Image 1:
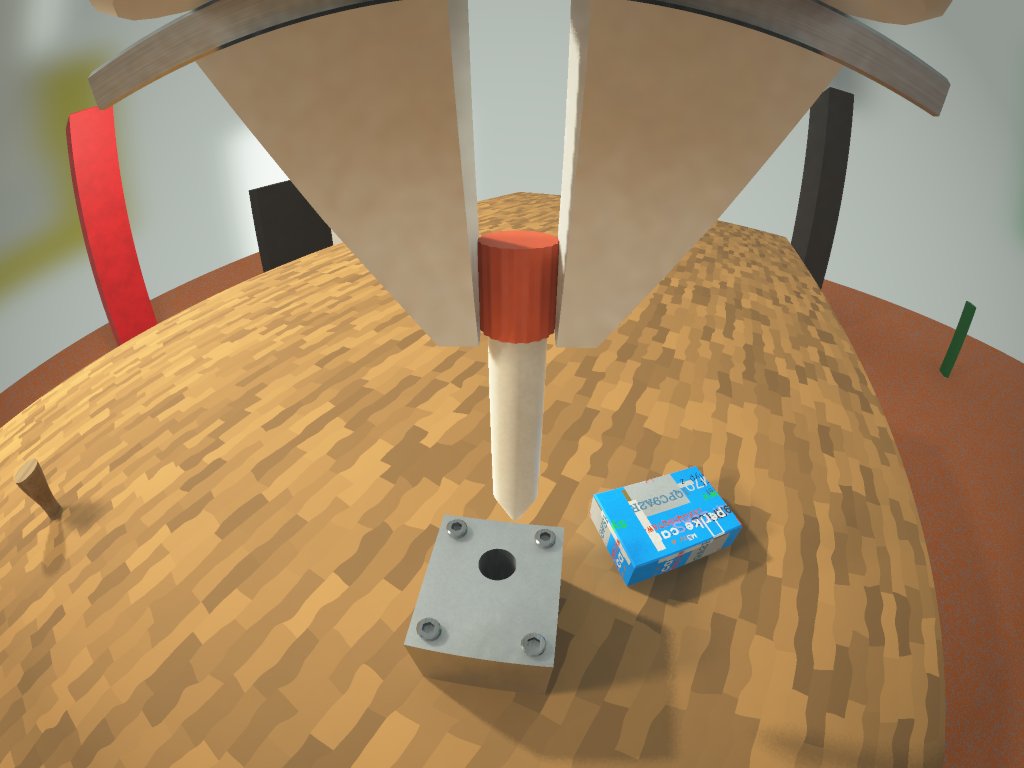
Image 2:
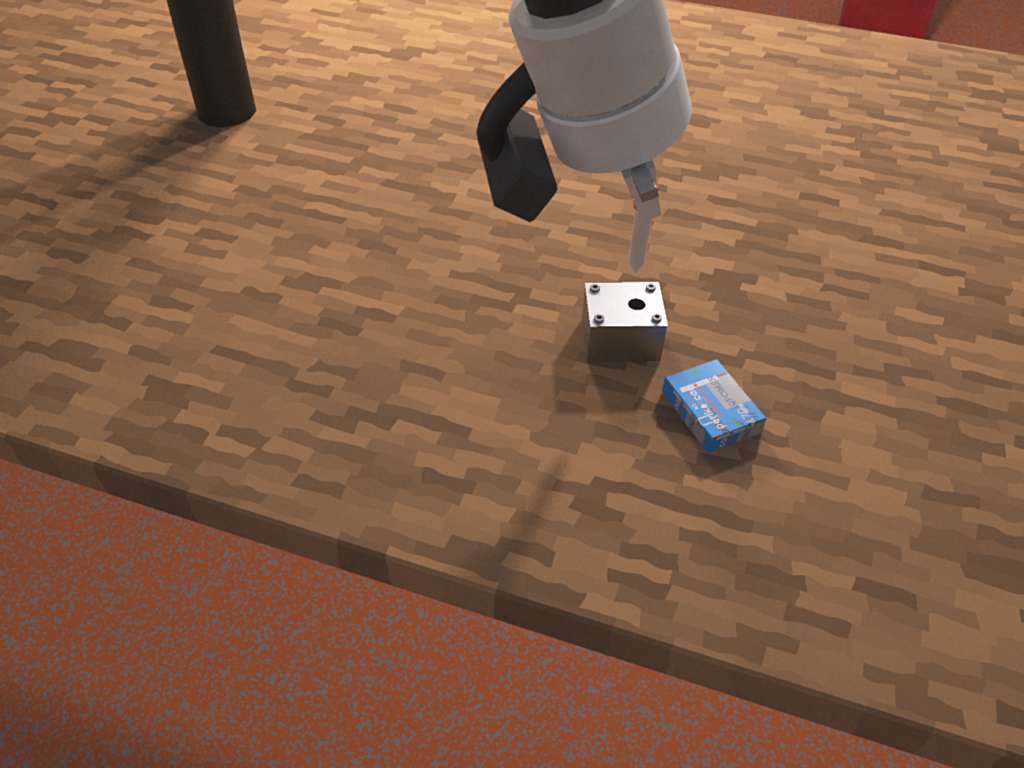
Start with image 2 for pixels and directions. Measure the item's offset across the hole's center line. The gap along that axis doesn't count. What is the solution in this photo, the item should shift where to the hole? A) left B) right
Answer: B
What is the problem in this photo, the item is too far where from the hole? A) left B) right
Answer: A
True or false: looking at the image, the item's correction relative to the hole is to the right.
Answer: True
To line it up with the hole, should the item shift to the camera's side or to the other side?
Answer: the other side
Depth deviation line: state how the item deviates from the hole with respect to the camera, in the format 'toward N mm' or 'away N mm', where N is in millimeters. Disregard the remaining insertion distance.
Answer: toward 6.5 mm
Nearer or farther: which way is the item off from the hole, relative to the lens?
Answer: Nearer
